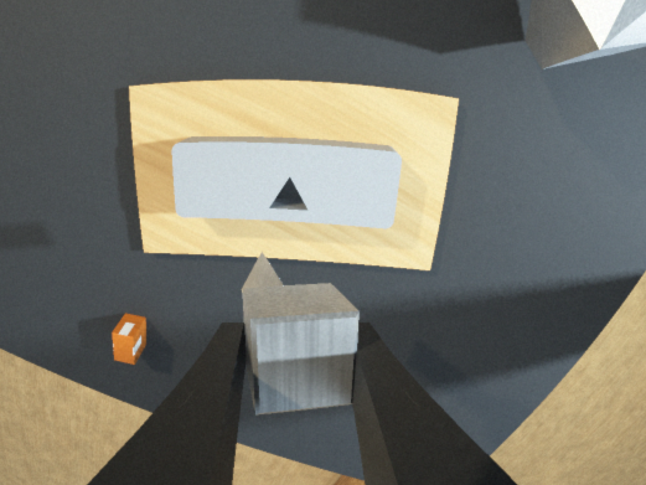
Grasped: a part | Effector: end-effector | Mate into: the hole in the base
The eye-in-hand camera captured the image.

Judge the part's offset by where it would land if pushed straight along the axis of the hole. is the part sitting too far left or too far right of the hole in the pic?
too far left
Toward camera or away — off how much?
11.5 mm away from the camera.
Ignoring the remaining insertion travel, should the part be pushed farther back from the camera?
No.
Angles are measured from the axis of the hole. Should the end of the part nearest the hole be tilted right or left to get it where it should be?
right
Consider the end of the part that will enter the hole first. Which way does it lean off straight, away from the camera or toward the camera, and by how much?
Away from the camera, 16°
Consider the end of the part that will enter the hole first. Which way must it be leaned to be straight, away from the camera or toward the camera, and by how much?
Toward the camera, 16°
